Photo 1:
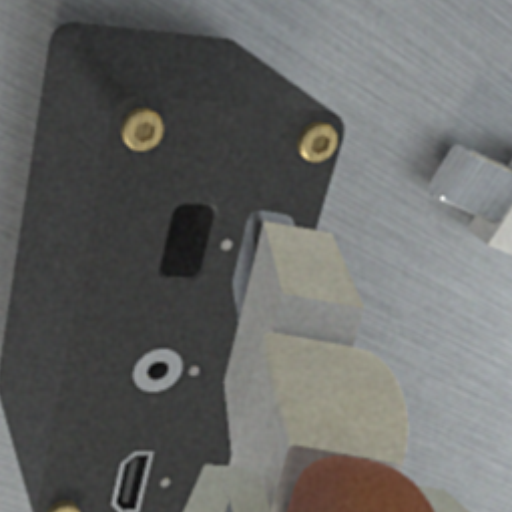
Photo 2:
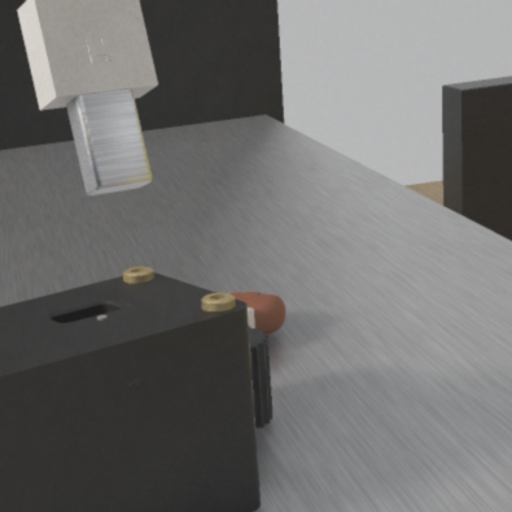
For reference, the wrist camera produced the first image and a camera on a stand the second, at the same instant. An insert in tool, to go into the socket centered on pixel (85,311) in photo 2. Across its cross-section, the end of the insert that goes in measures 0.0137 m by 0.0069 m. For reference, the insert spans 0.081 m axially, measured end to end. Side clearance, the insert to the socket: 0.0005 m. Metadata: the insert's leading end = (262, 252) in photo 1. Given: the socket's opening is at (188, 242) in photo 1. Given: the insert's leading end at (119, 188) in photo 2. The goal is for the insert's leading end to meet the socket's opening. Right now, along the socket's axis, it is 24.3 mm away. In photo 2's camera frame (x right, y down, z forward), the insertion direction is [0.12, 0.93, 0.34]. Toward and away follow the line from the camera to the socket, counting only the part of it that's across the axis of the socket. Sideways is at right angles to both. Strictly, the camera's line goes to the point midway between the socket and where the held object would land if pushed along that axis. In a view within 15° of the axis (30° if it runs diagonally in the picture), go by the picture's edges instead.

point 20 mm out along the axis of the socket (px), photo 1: (231, 301)
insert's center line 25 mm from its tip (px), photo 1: (280, 330)
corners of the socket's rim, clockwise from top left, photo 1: (176, 204), (218, 206), (199, 279), (159, 278)
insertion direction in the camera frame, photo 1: [-0.25, -0.44, 0.86]
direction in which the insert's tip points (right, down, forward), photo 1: [0.08, -0.36, 0.93]
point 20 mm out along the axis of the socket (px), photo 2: (74, 219)
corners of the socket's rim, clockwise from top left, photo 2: (46, 315), (106, 300), (124, 307), (63, 323)
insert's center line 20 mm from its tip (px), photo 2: (98, 94)
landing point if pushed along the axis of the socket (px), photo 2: (131, 300)
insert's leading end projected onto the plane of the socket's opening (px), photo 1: (204, 186)

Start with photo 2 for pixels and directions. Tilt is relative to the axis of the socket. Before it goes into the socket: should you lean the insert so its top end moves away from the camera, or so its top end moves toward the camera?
toward

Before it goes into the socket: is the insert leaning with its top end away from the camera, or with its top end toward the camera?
away

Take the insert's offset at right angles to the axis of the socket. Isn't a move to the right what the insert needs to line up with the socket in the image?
No

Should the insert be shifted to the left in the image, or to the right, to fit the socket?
It should be shifted to the left.

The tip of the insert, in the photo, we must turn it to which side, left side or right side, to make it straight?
left

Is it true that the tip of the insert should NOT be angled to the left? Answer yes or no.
no

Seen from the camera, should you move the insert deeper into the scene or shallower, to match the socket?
Shallower

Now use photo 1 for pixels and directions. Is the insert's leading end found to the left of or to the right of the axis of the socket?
right

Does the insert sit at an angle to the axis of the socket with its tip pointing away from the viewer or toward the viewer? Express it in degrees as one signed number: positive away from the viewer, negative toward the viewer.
17

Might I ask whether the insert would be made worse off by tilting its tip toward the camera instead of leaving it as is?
No
